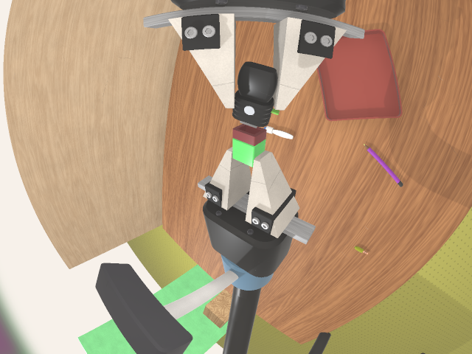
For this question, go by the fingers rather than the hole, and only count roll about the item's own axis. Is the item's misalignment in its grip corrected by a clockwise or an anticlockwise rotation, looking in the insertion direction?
Anticlockwise

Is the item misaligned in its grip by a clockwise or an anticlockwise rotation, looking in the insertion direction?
Clockwise

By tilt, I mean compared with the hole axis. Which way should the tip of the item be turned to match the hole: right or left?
Right

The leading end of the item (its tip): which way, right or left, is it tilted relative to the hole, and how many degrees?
Left, 6°

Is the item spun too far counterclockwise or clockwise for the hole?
Counterclockwise

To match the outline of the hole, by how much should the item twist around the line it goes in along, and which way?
Clockwise, 18°.

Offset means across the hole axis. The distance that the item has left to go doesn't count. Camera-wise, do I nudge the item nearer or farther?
nearer

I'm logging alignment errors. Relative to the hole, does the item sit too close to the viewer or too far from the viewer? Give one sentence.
It sits too far from the viewer.

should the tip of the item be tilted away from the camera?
no
